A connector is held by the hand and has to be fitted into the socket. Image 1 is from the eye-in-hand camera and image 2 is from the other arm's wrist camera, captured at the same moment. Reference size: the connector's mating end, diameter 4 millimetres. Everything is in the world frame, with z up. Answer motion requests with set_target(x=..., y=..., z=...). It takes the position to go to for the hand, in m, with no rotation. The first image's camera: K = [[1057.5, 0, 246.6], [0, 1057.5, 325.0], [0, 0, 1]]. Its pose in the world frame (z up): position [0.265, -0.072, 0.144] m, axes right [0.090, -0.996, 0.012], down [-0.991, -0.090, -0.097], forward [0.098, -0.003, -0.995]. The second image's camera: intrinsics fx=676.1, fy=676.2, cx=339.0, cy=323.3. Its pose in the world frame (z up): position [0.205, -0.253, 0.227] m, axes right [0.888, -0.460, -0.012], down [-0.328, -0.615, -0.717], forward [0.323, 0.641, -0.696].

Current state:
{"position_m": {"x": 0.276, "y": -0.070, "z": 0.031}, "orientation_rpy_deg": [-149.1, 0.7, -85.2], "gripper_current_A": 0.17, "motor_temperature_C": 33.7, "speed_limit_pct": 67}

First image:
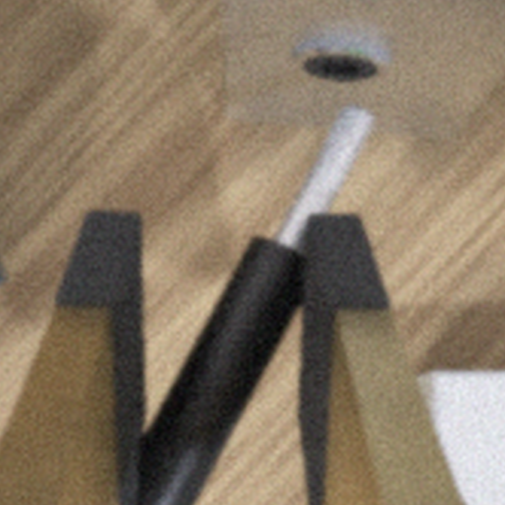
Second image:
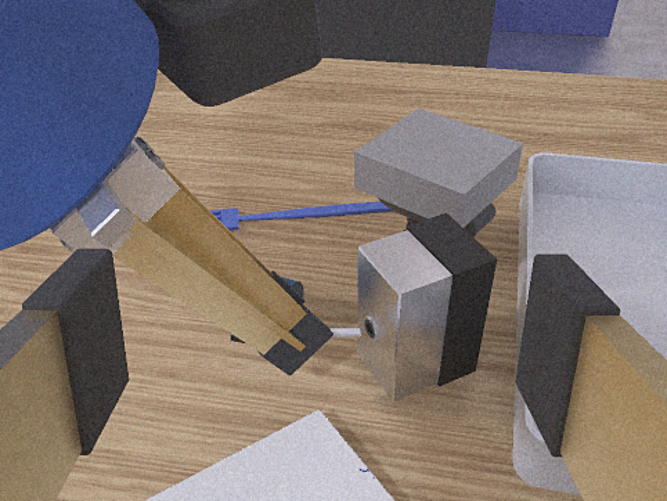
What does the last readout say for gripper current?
0.17 A
